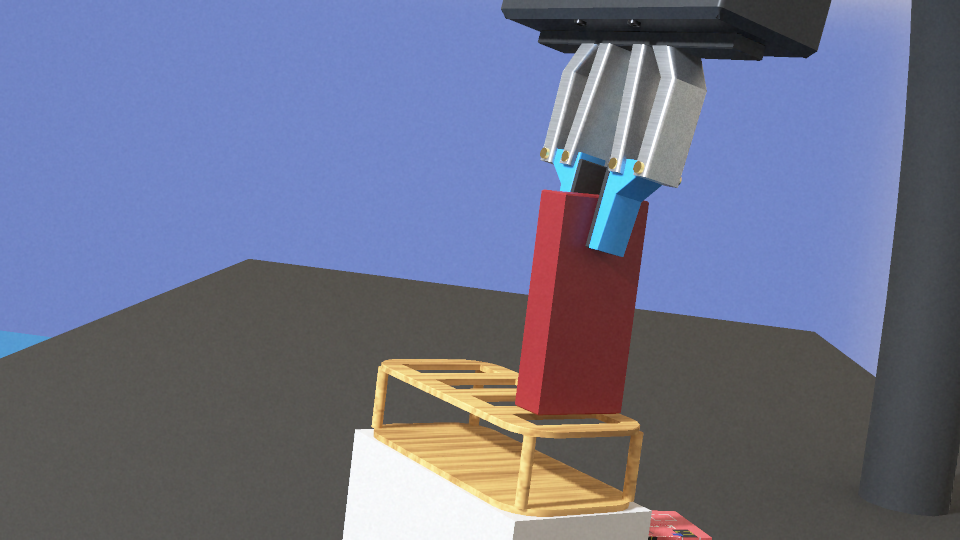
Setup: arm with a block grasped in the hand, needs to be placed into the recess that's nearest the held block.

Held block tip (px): (568, 409)
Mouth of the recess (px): (567, 418)
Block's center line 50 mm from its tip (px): (583, 287)
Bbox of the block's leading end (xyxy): [516, 404, 618, 415]
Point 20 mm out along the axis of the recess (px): (574, 370)
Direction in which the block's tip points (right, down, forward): [-0.12, 0.99, 0.11]
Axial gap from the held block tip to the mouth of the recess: 3.4 mm
